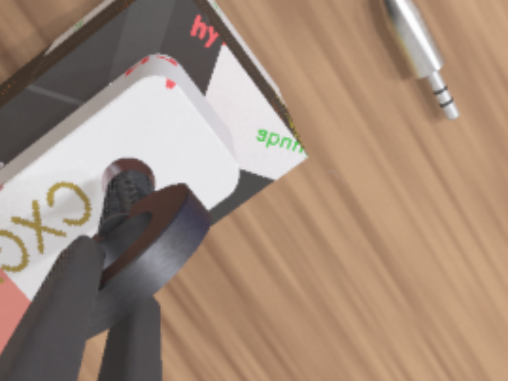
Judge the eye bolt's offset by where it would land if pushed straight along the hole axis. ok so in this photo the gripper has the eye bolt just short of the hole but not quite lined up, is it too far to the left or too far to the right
too far to the right
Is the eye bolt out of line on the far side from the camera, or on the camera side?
On the camera side, 1.3 mm.
